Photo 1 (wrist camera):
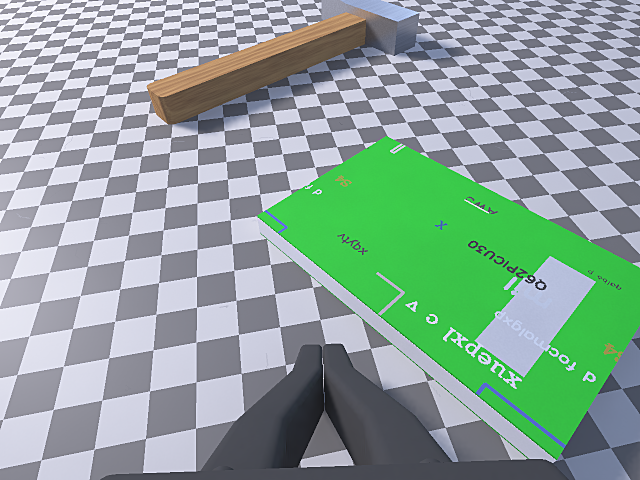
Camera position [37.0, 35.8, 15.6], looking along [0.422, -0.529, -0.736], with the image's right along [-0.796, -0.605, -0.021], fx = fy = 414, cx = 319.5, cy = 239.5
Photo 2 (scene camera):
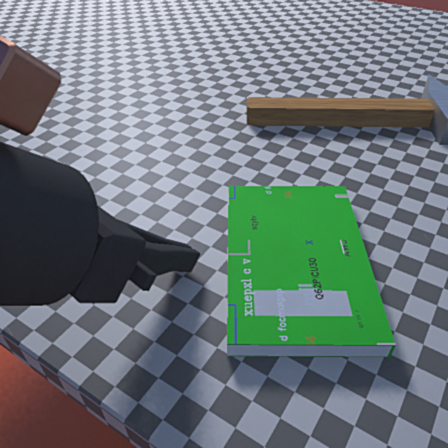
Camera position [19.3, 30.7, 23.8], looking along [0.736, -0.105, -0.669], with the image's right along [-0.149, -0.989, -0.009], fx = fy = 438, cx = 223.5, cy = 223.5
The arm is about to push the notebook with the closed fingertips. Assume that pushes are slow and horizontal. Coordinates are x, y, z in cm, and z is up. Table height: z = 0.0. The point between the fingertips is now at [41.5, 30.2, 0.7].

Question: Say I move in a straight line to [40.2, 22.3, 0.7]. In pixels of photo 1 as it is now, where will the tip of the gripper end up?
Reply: [445, 253]

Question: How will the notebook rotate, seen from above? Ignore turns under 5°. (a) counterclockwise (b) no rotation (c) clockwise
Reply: b
